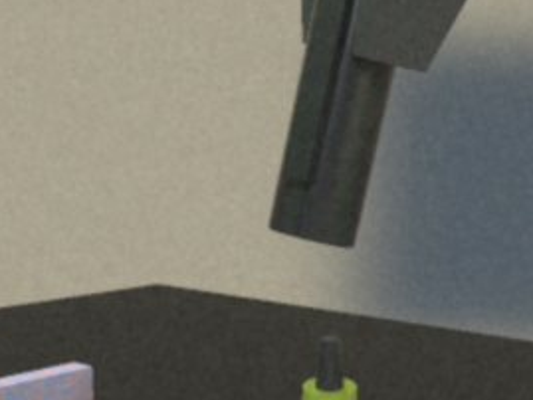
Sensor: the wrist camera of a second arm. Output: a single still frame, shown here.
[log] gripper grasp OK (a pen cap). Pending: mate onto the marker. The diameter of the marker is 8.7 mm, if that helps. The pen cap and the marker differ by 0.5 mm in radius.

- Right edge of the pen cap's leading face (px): (353, 248)
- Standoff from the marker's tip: 14.4 mm
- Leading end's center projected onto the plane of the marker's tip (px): (311, 338)
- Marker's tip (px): (329, 338)
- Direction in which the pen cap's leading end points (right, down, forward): [-0.22, 0.94, 0.26]
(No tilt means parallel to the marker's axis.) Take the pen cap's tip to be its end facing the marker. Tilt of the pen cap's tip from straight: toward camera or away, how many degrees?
Toward, 11°
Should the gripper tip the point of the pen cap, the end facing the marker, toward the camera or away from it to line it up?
Away from it
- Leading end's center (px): (310, 238)
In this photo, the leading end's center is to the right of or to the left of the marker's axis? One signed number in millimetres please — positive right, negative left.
-2.7
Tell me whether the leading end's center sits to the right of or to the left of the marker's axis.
Left
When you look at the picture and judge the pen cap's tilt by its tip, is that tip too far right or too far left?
The tip is too far left.
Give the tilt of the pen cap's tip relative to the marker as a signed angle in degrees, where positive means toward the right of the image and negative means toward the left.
-13°
